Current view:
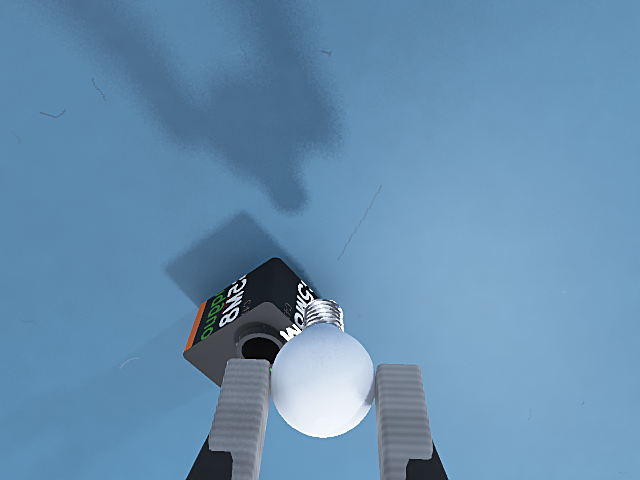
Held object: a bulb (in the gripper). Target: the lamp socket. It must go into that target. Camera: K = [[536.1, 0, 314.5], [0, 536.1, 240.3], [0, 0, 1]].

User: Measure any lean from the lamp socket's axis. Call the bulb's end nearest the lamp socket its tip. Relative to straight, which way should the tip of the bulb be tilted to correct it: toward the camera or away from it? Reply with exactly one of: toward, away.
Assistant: toward
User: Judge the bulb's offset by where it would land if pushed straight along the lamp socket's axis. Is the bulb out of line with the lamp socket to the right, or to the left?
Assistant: right
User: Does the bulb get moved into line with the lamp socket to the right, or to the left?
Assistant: left
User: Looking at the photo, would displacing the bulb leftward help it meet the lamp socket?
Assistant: Yes
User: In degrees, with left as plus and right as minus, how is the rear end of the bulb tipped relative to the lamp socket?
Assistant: -2°
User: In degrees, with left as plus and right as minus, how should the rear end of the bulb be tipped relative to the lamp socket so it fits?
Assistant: +2°
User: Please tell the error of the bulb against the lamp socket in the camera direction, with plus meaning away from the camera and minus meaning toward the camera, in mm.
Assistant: -21 mm
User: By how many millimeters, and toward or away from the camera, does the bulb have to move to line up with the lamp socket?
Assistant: 21 mm away from the camera.
